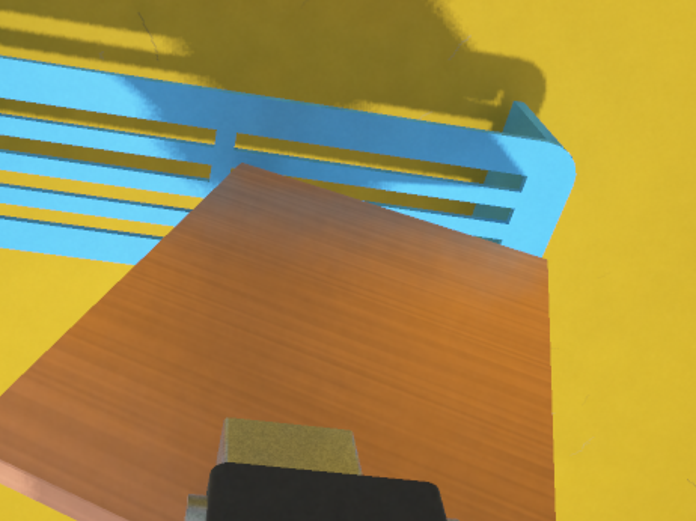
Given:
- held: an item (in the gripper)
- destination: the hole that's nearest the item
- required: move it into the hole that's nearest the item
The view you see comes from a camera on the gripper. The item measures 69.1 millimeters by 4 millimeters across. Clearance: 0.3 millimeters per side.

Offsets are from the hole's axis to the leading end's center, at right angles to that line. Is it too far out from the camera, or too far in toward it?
Too far in toward the camera, 3 mm.

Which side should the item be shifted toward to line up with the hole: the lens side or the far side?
the far side

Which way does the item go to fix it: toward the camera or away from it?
Away from the camera, 3 mm.

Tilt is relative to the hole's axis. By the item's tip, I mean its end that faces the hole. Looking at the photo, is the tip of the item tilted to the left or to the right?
To the right.

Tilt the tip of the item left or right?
Left

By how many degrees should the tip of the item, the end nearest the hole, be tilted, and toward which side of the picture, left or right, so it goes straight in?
18.0° to the left

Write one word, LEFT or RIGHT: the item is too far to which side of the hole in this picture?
RIGHT

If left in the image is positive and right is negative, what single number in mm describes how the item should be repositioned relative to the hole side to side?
+1 mm

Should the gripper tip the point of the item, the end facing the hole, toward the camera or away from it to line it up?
Toward the camera

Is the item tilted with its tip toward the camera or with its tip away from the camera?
It's tilted 10.9° with its tip away from the camera.

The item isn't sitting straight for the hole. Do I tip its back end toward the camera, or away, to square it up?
Away
